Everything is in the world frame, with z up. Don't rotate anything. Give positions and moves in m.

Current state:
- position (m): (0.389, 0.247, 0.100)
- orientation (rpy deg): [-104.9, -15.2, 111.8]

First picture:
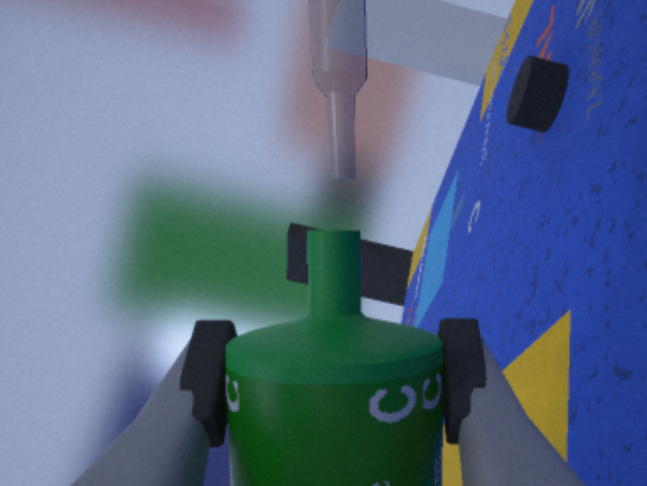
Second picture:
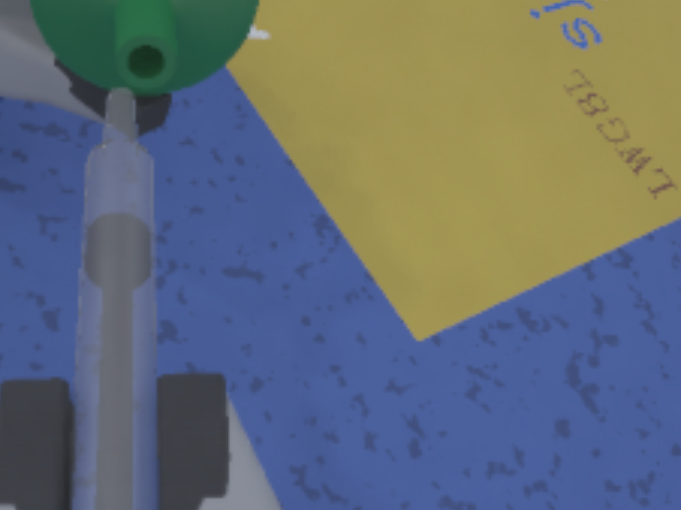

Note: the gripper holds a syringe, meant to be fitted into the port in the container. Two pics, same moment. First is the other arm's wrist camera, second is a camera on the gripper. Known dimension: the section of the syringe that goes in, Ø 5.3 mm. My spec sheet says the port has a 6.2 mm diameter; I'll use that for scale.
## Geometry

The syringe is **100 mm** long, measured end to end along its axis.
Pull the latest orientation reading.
[-104.9, -15.2, 111.8]
